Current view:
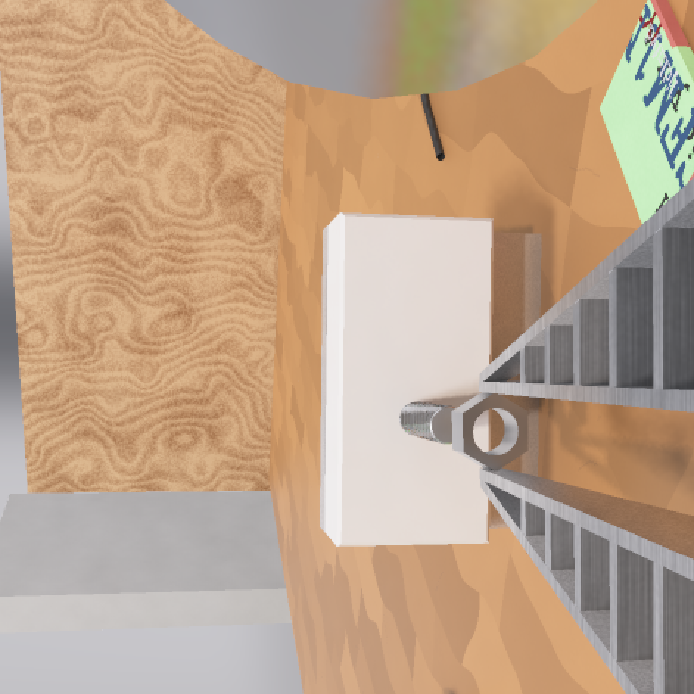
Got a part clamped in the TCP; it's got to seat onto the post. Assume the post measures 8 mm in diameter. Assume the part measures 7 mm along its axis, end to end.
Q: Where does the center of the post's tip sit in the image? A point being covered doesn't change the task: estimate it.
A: (448, 425)
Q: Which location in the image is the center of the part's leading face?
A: (483, 429)
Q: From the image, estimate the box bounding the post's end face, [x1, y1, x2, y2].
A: [430, 406, 466, 444]
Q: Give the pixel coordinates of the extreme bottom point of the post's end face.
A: (445, 443)
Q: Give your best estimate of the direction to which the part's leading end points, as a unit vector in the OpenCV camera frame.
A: [-0.20, -0.02, 0.98]
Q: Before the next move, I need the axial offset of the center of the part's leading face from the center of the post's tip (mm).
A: 10.1 mm
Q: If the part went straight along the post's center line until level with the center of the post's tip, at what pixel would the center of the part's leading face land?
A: (467, 426)
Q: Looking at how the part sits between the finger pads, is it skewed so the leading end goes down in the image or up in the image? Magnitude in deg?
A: 0 degrees
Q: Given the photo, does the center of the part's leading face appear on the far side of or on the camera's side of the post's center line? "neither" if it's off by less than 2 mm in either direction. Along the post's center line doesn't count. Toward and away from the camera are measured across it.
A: far side
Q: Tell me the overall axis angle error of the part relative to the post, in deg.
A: 2 degrees
